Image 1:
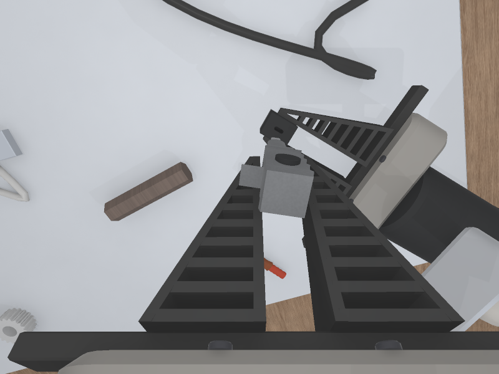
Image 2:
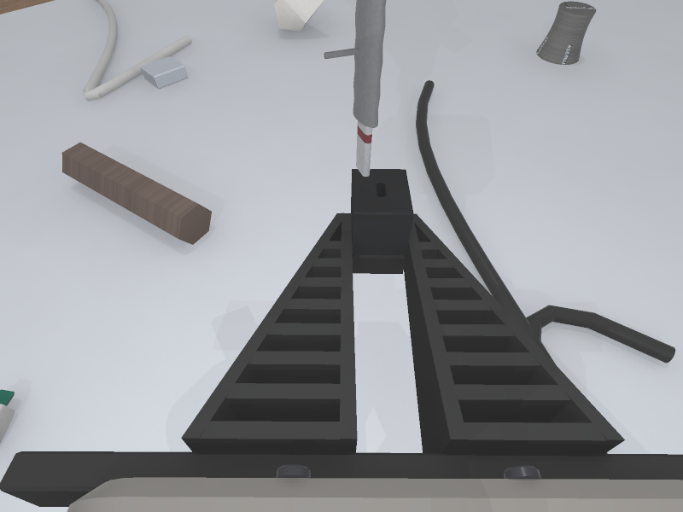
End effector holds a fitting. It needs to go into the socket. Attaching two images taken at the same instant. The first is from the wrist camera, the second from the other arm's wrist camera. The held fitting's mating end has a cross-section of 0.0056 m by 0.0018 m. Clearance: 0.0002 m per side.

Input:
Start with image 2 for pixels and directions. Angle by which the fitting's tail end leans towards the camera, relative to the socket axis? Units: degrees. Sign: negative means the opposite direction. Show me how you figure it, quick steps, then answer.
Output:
If it were straight, the fitting would be seen about 55° from end-on
It's seen about 56° from end-on
Its tail end leans 56 - 55 = 1° farther from the camera, so its leading end points closer to the camera
Answer: -1

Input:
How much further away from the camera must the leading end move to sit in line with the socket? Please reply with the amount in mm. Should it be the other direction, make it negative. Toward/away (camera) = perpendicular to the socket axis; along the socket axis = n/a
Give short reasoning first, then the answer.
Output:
Leading end at (362, 170), socket at (381, 189)
Gap along the axis ≈ 5.9 mm
Pushed straight in, it lands at (361, 189)
Its miss has a component of 1.9 px closer to the camera
Scale that way ≈ 2.42 px/mm
Offset = 1.9 / 2.42 = 0.8 mm
Answer: 0.8

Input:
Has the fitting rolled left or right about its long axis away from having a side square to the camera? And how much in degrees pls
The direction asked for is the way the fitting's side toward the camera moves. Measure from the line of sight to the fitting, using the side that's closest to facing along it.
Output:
25° right

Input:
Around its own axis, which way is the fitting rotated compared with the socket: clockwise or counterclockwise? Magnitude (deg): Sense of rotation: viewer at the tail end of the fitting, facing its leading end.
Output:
22° counterclockwise

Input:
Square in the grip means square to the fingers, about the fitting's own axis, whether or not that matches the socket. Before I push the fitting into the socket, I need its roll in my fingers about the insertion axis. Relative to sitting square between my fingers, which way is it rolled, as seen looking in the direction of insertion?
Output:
Clockwise

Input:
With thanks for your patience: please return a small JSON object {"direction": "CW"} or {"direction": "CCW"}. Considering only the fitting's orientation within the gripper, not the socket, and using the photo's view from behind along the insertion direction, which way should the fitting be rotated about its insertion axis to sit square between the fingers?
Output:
{"direction": "CCW"}

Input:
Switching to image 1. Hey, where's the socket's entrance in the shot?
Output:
(278, 130)

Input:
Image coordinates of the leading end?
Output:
(275, 139)

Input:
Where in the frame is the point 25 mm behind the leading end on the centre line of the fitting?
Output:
(277, 147)

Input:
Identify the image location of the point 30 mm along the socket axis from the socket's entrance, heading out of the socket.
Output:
(282, 138)

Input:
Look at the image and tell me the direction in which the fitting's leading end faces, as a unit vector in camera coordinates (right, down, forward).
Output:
[0.05, -0.33, 0.94]

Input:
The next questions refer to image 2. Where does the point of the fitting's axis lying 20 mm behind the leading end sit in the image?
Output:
(366, 89)

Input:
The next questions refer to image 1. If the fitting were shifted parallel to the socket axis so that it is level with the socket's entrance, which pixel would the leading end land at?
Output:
(275, 137)

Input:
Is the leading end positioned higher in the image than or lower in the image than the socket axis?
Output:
Lower
